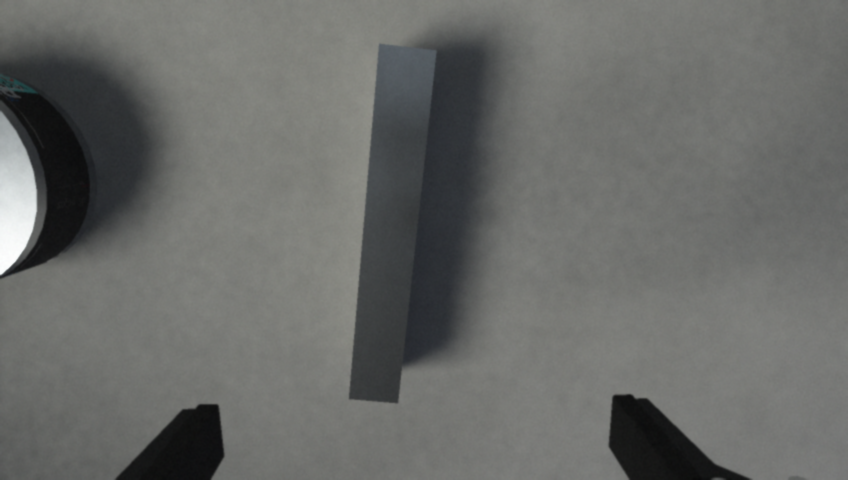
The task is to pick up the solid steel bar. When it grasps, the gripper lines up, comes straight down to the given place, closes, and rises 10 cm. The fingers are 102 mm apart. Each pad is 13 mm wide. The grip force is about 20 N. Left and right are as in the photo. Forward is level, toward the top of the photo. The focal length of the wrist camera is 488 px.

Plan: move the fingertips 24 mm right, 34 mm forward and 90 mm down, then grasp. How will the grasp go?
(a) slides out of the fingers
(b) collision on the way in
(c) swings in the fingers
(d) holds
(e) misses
d

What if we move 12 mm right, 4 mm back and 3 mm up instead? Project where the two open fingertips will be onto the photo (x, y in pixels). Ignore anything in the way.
[266, 448] and [657, 438]

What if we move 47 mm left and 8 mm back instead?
[44, 460] and [431, 450]

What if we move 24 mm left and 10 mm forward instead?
[123, 396] and [520, 387]

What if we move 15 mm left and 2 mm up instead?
[160, 436] and [555, 426]
